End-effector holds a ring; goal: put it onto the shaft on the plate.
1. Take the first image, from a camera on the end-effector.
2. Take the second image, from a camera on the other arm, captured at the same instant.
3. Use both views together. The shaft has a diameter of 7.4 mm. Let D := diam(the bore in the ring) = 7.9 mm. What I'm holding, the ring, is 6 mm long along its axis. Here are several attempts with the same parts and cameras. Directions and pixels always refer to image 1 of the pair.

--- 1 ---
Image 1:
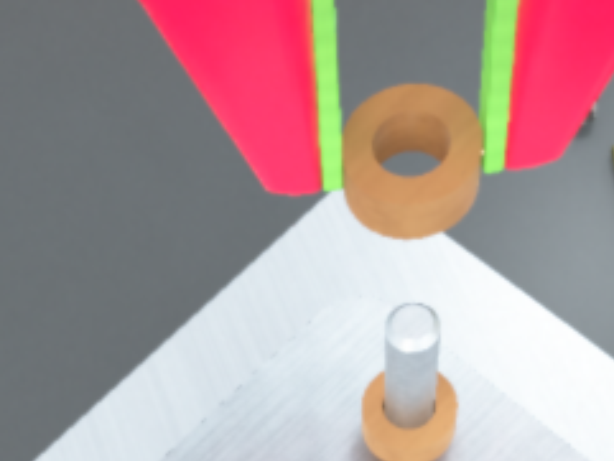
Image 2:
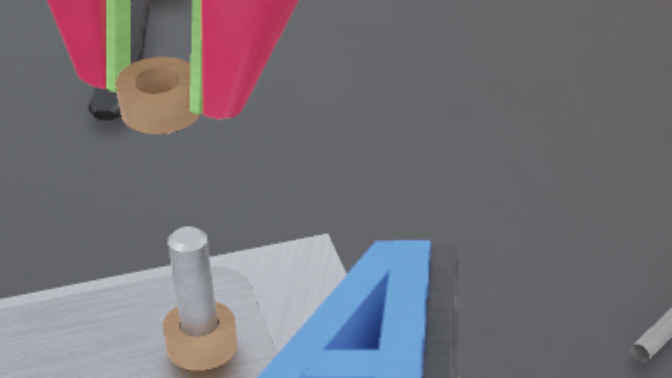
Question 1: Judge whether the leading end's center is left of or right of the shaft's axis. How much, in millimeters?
Left, 0.9 mm
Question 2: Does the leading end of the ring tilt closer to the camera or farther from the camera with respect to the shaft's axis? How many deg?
Farther, 2.6°
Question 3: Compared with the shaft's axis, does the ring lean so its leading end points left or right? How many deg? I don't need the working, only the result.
Right, 0.4°
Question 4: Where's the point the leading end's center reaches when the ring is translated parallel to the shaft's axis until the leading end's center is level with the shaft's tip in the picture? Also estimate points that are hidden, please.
(405, 328)

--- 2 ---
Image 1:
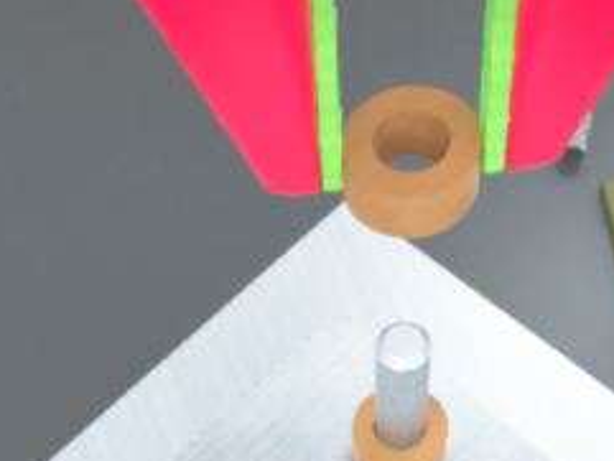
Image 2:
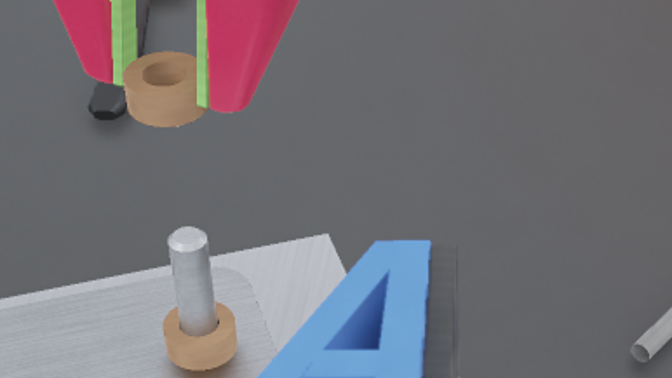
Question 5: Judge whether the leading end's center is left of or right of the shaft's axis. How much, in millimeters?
0.0 mm
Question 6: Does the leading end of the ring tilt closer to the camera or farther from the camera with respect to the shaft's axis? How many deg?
0.0°
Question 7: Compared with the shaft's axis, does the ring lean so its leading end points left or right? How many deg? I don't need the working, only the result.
0.0°
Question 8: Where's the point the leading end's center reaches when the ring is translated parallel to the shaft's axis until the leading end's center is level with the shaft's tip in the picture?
(403, 341)

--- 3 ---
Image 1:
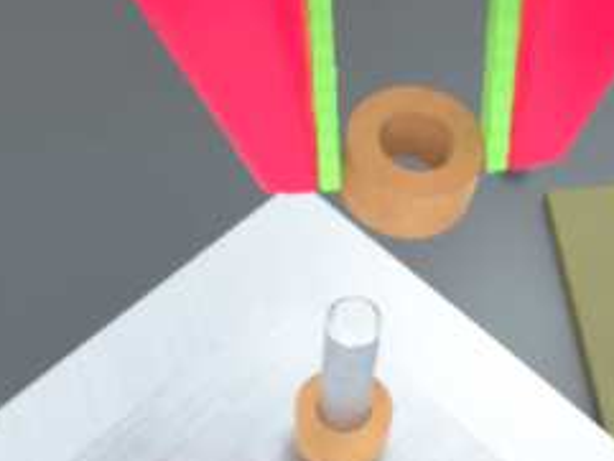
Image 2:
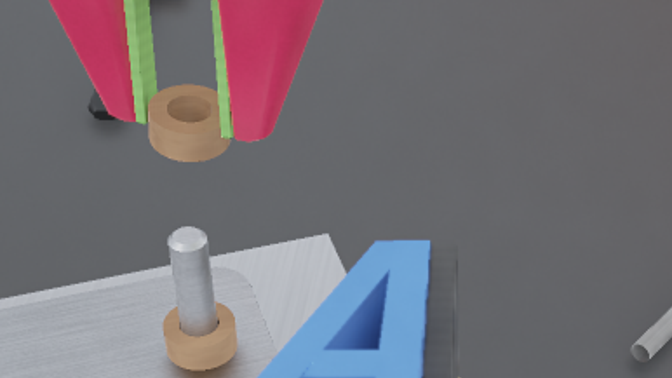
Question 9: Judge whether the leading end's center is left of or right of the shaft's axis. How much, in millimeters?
Right, 3.7 mm
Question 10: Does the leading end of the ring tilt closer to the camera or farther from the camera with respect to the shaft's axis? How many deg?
Closer, 1.3°
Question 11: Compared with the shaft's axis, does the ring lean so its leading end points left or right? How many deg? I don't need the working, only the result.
Left, 5.8°
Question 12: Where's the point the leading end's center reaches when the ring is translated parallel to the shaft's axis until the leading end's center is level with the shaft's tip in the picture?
(383, 316)

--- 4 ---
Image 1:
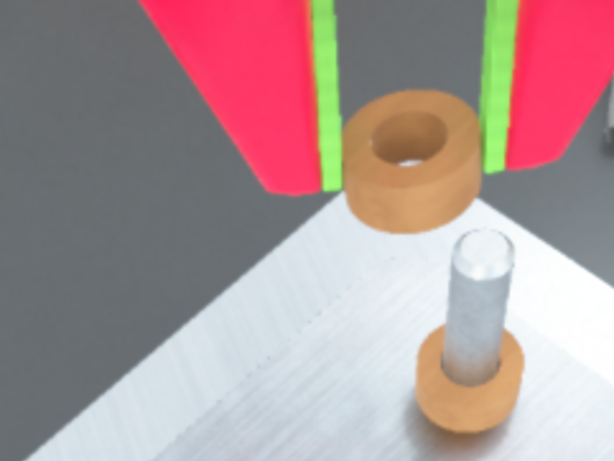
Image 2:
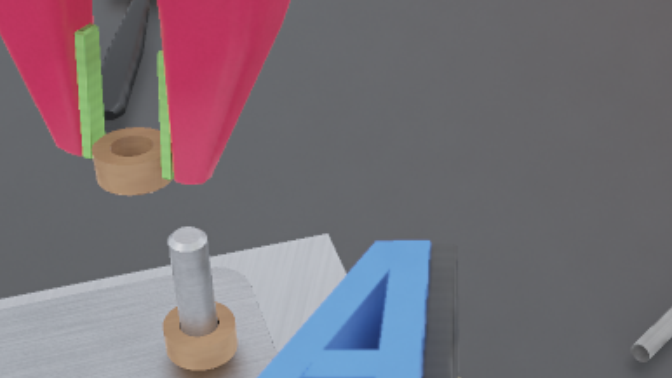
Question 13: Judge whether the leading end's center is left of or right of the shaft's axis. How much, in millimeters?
Left, 8.4 mm
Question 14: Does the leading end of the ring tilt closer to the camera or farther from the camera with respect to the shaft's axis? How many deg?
Closer, 4.7°
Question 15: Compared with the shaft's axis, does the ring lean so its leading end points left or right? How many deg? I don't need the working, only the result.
Right, 4.9°
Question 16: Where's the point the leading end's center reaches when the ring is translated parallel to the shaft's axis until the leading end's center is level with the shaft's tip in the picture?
(409, 261)

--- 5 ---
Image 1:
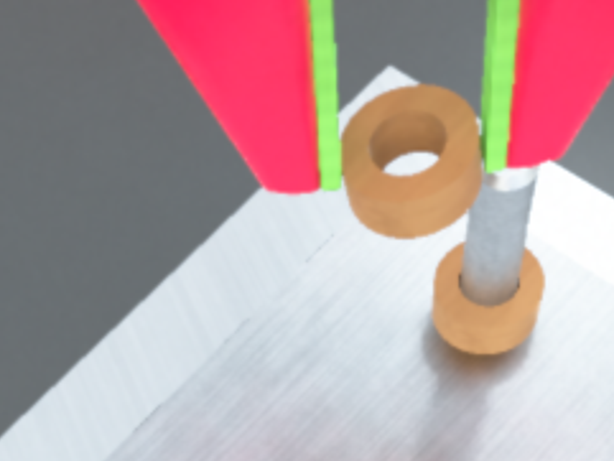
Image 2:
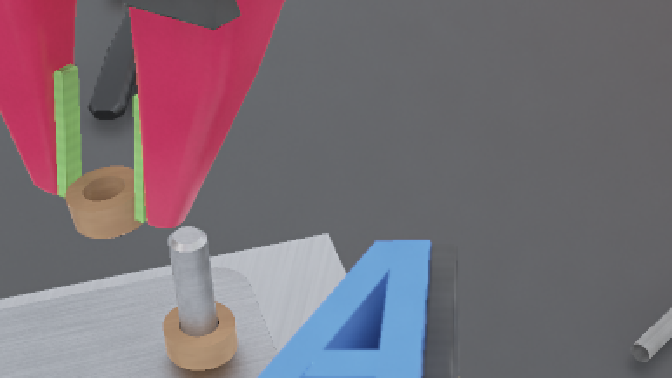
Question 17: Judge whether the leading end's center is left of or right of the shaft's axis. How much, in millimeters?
Left, 9.8 mm
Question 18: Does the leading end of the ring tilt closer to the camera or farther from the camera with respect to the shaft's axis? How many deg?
Farther, 2.8°
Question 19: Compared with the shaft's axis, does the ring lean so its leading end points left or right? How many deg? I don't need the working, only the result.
Right, 7.7°
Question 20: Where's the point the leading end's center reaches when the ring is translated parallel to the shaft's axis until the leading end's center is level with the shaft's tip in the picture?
(412, 215)

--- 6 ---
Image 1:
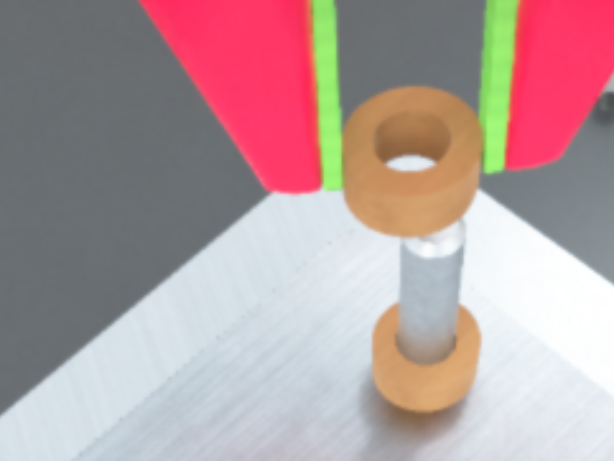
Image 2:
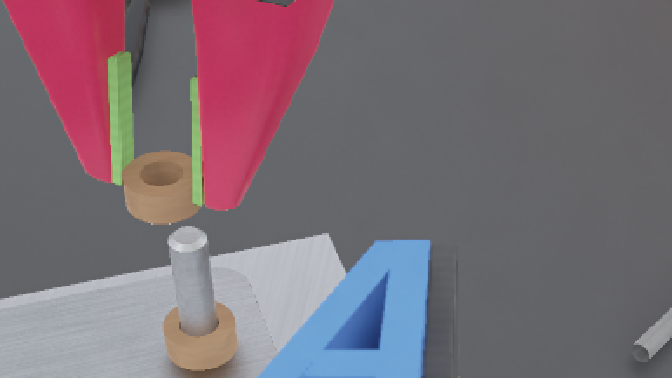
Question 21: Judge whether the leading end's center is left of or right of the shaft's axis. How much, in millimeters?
Left, 2.9 mm
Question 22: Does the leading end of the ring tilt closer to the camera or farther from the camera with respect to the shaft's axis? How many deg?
Closer, 0.8°
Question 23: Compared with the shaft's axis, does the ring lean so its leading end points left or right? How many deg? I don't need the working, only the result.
Right, 0.1°
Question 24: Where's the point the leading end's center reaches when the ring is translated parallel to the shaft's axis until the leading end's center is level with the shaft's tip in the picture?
(407, 233)
